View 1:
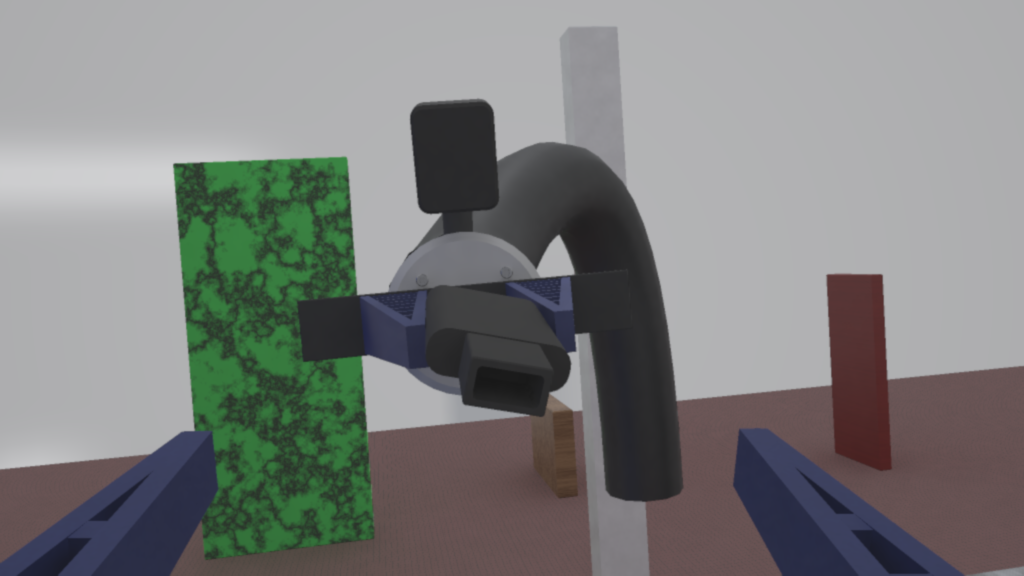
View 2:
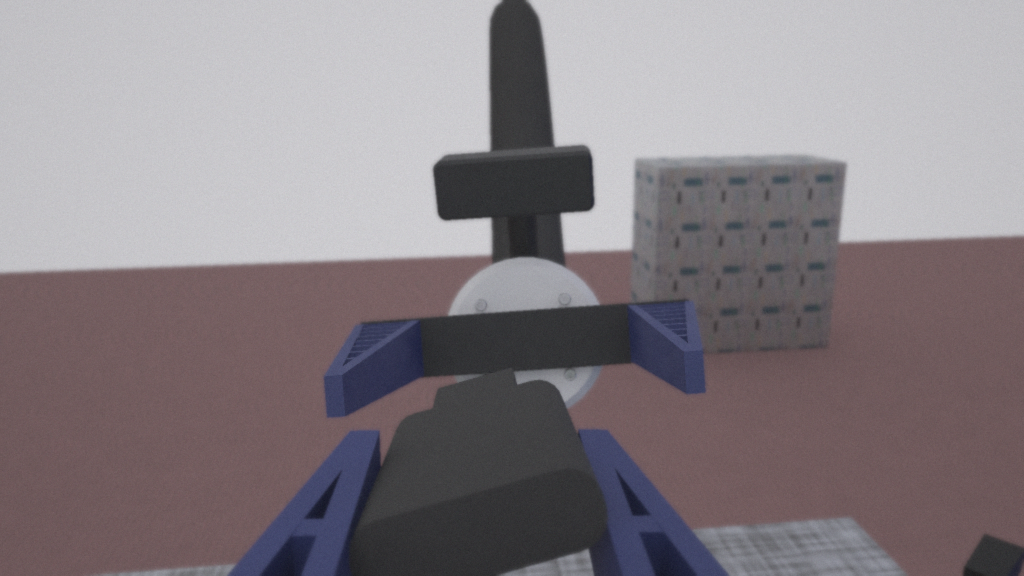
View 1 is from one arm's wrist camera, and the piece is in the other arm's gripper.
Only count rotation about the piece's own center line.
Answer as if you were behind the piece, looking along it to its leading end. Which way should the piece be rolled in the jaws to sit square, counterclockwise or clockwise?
Clockwise
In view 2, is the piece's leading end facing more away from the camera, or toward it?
Away
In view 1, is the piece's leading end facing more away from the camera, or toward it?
Toward
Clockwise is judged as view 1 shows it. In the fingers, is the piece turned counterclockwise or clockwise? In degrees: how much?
Clockwise, 16 deg
